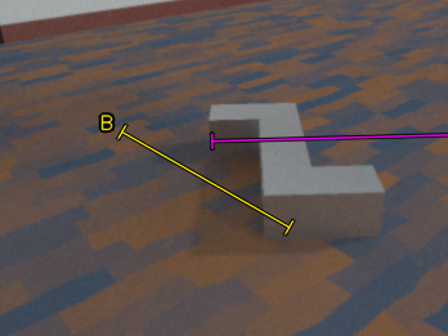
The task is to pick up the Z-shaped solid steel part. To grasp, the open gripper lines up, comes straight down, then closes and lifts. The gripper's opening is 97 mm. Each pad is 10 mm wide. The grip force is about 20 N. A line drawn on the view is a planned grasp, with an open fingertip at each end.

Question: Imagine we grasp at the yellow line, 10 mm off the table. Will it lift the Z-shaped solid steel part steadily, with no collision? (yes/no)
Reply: no
